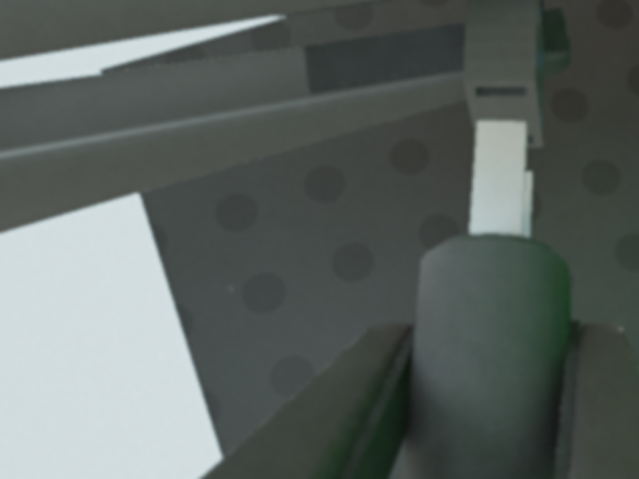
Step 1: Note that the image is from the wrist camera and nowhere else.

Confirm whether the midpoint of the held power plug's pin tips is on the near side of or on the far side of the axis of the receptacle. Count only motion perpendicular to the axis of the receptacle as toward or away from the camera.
Near side
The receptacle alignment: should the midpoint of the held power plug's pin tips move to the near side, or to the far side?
Far side
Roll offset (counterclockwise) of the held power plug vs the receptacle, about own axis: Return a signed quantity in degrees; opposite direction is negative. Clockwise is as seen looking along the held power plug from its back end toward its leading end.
-1
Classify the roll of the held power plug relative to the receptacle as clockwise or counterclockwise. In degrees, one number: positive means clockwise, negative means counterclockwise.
1
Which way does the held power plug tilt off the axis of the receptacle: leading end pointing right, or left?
Right
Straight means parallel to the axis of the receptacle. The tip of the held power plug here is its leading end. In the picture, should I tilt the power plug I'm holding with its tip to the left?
Yes
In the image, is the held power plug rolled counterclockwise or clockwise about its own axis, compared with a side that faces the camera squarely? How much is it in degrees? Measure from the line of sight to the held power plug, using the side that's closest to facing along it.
Counterclockwise, 6°
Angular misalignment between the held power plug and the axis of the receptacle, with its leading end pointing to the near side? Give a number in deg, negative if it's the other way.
-1
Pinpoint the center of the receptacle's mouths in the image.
[505, 116]
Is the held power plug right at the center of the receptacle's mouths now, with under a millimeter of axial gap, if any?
No
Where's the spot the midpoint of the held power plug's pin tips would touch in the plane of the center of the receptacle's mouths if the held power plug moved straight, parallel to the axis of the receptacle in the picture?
[507, 92]
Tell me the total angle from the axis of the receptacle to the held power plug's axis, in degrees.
2°
